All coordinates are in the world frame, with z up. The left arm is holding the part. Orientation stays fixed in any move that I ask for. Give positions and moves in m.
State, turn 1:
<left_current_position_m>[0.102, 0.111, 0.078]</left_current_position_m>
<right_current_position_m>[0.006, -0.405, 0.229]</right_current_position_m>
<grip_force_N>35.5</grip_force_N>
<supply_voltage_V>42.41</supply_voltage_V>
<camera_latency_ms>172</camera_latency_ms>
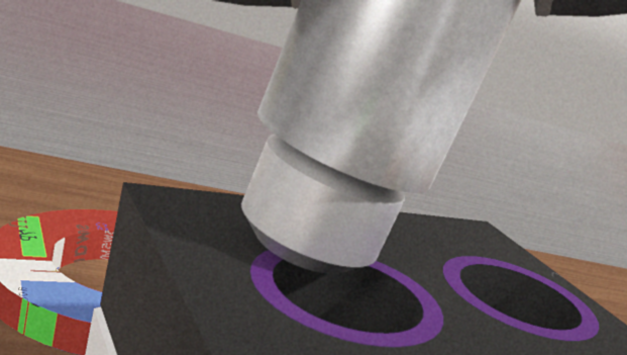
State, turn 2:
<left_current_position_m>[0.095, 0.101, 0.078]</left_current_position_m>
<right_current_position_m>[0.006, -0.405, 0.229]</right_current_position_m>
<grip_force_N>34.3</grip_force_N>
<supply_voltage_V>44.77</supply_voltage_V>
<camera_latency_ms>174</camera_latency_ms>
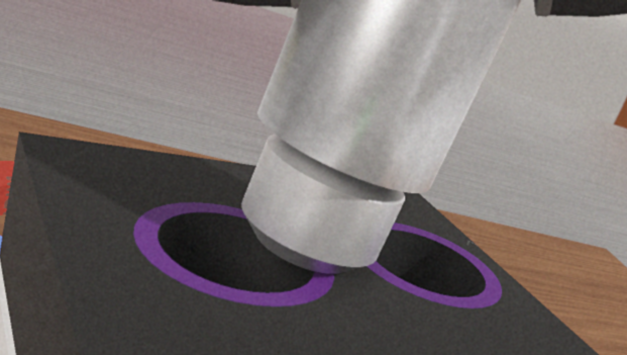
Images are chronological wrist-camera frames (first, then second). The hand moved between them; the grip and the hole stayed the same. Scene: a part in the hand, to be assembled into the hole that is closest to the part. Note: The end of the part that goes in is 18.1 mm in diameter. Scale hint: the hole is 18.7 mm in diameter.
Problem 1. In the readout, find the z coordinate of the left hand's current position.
0.078 m
